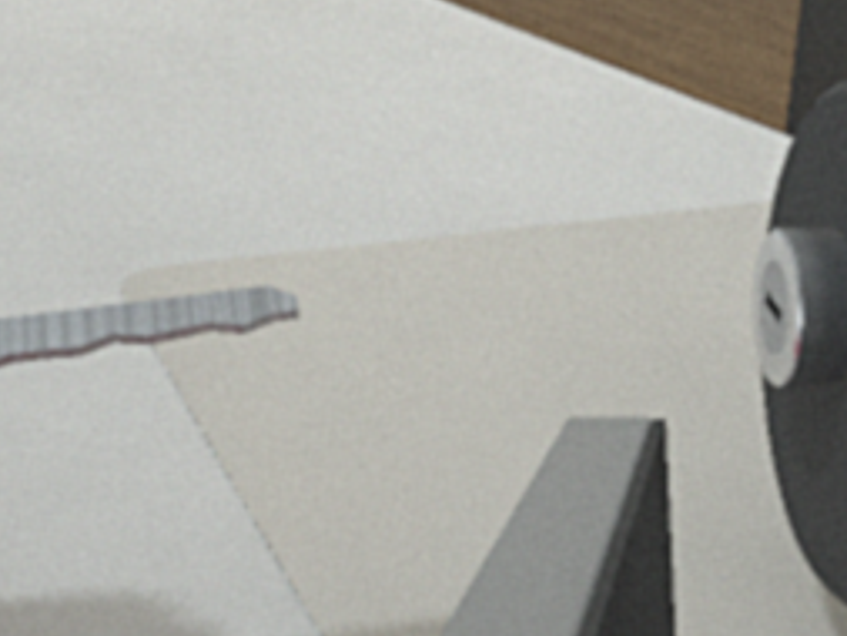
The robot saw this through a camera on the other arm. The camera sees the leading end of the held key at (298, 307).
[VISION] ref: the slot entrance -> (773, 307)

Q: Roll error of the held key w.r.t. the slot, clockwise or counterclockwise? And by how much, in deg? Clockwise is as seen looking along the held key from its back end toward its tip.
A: Hard to tell from this view: somewhere between 48 deg clockwise and 20 deg clockwise. I'd look again from closer, or from another side.

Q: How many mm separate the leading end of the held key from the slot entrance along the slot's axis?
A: 59.4 mm

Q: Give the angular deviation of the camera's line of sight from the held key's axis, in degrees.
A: 87

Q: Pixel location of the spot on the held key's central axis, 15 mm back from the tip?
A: (163, 325)

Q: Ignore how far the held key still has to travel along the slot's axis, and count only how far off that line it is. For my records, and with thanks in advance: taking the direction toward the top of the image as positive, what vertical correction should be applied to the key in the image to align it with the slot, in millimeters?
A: -1.2 mm

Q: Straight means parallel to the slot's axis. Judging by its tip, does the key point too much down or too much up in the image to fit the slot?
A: up

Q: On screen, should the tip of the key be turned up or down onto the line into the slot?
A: down

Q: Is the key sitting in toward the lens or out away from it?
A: out

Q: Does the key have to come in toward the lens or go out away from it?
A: in

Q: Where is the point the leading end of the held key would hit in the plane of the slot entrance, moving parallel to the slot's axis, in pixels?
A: (763, 299)

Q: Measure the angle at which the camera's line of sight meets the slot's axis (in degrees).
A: 72
